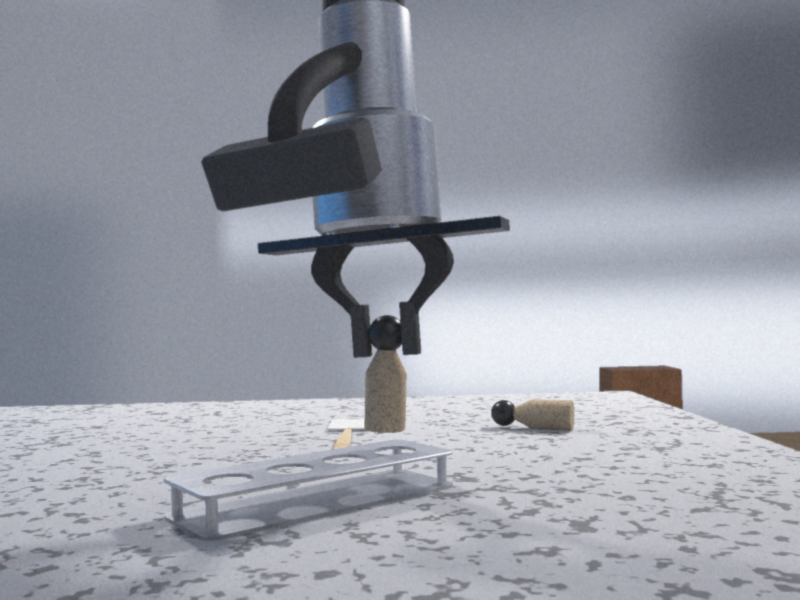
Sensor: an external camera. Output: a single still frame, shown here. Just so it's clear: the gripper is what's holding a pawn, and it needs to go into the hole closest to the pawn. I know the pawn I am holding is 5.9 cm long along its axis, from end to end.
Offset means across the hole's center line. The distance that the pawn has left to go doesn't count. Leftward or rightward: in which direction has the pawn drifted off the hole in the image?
Leftward
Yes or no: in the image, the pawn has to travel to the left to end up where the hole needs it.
No
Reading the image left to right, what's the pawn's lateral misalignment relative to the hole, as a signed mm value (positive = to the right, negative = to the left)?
-4.9 mm
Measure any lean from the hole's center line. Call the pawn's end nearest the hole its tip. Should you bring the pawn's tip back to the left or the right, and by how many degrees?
The right, 3°
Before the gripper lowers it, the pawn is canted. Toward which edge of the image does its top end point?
Right
